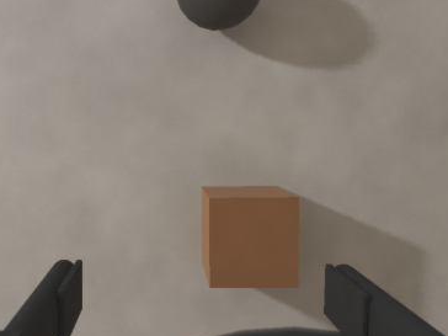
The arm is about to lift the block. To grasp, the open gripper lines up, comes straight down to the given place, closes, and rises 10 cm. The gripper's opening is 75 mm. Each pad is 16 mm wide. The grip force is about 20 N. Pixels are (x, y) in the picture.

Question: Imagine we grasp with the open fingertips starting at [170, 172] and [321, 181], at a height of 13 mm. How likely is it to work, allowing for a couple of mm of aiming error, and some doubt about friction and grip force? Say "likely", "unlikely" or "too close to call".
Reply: too close to call
